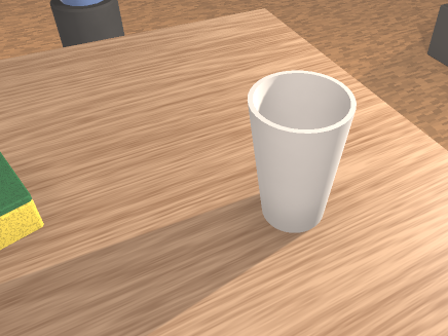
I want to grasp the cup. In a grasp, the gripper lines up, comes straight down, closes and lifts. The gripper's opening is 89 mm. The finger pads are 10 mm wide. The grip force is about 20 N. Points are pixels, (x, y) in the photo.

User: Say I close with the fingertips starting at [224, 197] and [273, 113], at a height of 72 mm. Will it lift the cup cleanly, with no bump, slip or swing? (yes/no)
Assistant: no
